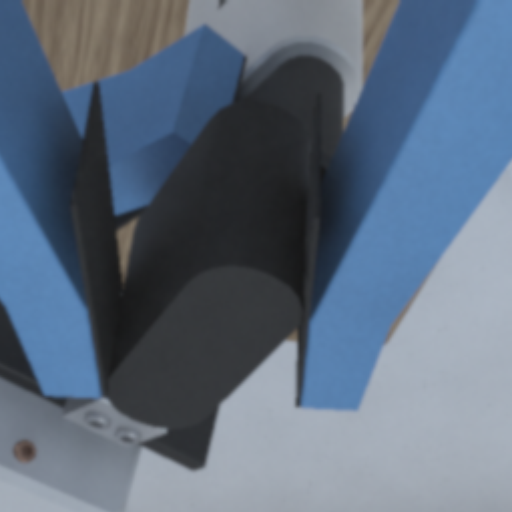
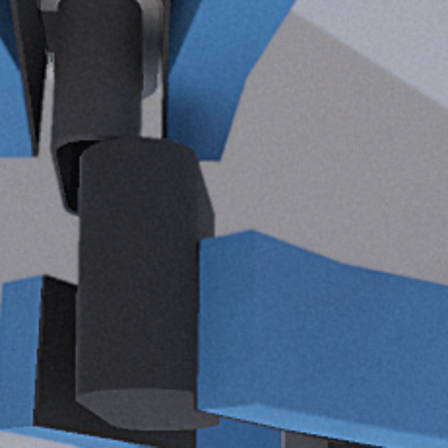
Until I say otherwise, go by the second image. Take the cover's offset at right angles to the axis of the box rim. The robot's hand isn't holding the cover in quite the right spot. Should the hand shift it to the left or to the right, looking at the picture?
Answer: It should shift it to the left.

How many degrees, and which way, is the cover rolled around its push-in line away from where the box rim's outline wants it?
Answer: 9° counterclockwise.

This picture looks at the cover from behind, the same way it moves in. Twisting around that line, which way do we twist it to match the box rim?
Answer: Clockwise.

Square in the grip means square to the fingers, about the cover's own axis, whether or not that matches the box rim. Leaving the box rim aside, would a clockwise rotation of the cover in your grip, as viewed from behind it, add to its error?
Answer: Yes
